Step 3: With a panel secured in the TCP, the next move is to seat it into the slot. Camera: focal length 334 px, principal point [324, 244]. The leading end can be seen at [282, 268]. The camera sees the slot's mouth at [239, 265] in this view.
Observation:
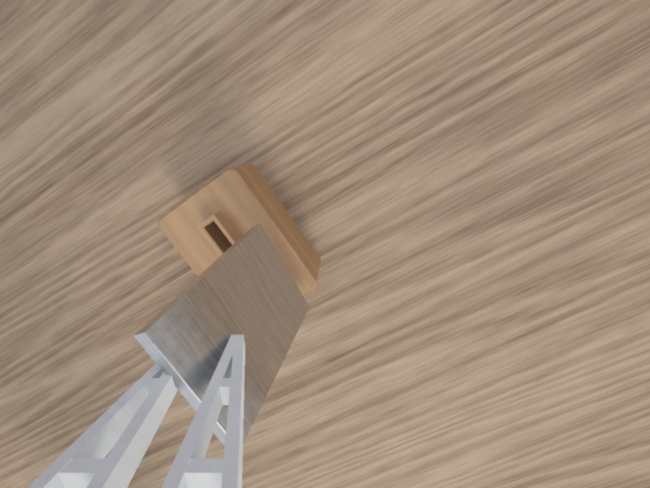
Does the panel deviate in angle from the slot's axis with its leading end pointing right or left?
Right

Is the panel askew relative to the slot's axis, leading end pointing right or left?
Right

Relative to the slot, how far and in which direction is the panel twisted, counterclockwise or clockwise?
It's twisted 8.5° clockwise.

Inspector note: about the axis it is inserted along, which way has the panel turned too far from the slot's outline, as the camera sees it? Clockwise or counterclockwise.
clockwise

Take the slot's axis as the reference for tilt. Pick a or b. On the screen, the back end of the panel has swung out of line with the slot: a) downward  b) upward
a

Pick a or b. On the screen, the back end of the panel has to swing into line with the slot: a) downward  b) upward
b

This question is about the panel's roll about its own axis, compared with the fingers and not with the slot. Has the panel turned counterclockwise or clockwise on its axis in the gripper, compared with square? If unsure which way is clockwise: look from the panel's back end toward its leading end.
Counterclockwise
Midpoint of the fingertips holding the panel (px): [215, 341]
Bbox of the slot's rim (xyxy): [203, 220, 274, 307]
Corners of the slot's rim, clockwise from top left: [203, 227], [213, 220], [274, 301], [264, 307]
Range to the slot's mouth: 17.7 cm
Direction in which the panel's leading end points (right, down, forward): [0.26, -0.45, 0.85]
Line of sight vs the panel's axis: 38.8 deg
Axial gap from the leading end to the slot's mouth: 4.6 mm
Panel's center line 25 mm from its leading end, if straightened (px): [271, 288]
